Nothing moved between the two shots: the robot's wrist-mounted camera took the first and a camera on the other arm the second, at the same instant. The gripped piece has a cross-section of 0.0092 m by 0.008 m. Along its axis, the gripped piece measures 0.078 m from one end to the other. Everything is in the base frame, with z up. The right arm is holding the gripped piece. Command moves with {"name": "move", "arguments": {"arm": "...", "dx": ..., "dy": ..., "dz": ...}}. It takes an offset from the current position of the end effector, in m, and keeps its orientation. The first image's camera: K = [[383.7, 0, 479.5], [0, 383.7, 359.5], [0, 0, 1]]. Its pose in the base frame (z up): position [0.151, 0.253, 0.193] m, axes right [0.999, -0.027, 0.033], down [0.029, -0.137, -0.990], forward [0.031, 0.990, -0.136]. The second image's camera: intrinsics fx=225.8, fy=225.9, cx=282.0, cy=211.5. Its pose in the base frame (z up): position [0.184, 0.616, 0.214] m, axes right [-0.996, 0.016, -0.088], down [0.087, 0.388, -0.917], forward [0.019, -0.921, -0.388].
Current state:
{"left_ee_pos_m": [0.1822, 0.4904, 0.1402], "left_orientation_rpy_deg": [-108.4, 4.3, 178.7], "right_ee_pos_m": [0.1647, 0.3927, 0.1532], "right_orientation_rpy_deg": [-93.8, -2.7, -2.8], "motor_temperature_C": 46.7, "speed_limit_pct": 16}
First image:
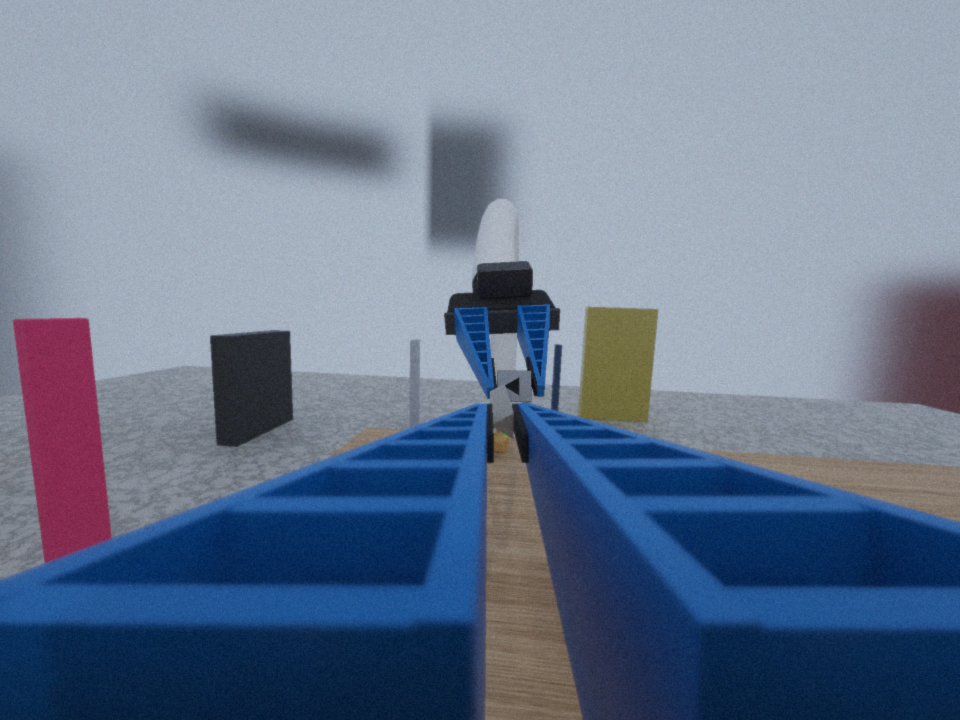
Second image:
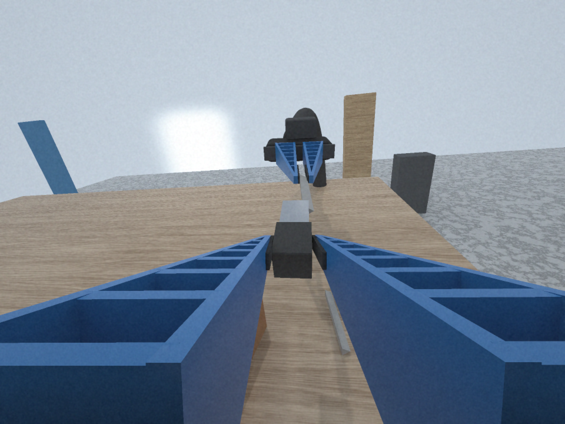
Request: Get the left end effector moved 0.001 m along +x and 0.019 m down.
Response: {"name": "move", "arguments": {"arm": "left", "dx": 0.0010, "dy": 0.0000, "dz": -0.0190}}
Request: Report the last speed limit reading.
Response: 16%
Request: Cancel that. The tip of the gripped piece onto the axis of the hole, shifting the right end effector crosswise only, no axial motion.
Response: {"name": "move", "arguments": {"arm": "right", "dx": 0.0079, "dy": -0.0003, "dz": 0.0034}}
